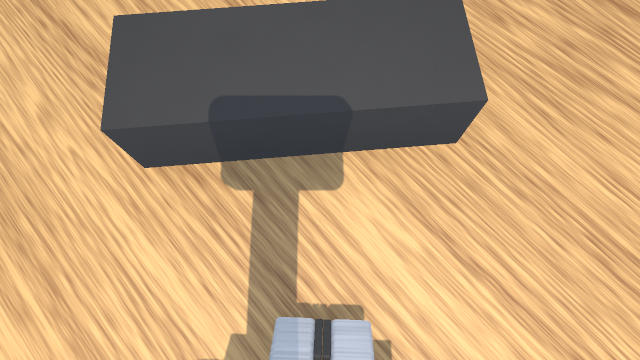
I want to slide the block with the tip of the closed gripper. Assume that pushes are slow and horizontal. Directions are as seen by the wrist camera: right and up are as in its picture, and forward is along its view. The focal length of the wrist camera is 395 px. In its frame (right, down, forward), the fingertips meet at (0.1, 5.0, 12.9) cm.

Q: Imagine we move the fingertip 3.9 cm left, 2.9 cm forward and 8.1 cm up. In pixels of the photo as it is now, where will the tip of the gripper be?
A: (224, 101)

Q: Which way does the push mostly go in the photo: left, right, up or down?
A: up

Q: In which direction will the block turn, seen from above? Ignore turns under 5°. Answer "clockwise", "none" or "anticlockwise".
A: clockwise
